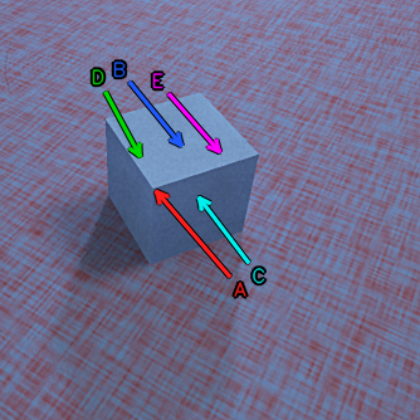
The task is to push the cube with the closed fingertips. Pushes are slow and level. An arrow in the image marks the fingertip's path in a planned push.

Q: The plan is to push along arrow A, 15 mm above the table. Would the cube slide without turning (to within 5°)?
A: No.
